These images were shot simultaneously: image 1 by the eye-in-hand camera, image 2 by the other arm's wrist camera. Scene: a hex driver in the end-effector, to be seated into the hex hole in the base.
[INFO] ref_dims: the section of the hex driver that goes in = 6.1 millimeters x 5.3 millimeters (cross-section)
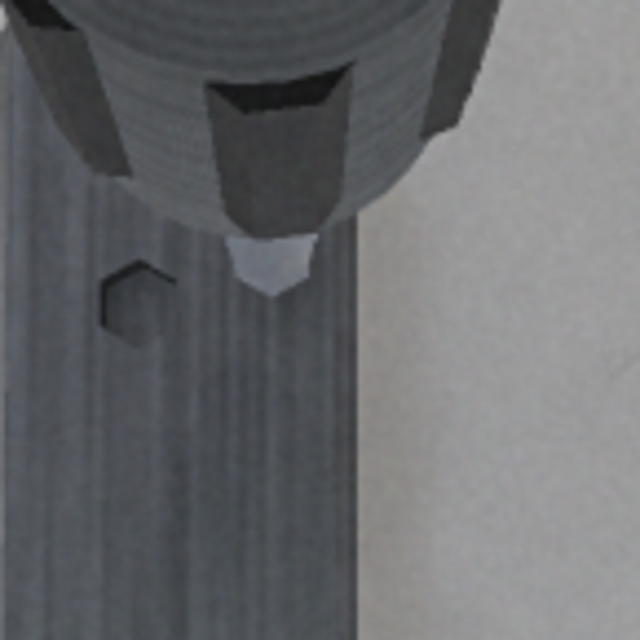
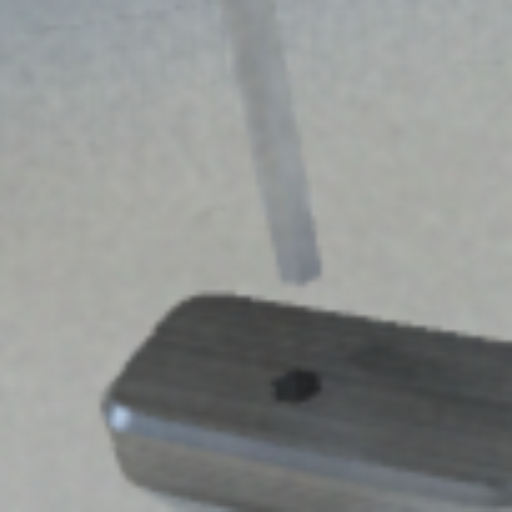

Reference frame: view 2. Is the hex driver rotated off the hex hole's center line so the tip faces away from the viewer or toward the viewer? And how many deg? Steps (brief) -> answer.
If it were straight, the hex driver would be seen about 55° from end-on
It's seen about 56° from end-on
Its rear end leans 56 - 55 = 1° away from the viewer, so its tip points toward the viewer
Final answer: toward, 1 deg
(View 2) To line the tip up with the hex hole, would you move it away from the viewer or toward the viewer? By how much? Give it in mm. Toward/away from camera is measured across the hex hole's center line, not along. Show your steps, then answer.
Tip at (301, 273), hex hole at (296, 386)
Gap along the axis ≈ 9.2 mm
Pushed straight in, it lands at (311, 331)
Its miss has a component of 51.0 px away from the viewer
Scale that way ≈ 4.96 px/mm
Offset = 51.0 / 4.96 = 10.3 mm
Final answer: toward, 10.3 mm
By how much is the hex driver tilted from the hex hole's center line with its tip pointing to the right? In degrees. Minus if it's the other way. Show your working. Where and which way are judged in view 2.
Tip at (301, 273)
30 mm back along its center line: (258, 60)
If it were straight, that would be at (264, 62)
The difference has a component of 5.3 px to the left
At about 8.78 px/mm, that's 5.3 / 8.78 = 0.6 mm
Its rear end leans asin(0.6 / 30) = 1° that way, so its tip points to the right
Final answer: 1
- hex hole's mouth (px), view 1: (138, 303)
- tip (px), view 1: (272, 256)
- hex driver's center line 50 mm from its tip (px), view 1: (265, 146)
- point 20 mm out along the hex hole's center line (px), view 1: (119, 281)
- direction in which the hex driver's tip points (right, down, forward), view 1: [-0.01, 0.18, 0.98]
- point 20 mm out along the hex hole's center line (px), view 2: (270, 255)
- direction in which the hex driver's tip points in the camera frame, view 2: [0.11, 0.78, 0.62]
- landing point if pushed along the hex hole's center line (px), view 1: (274, 268)
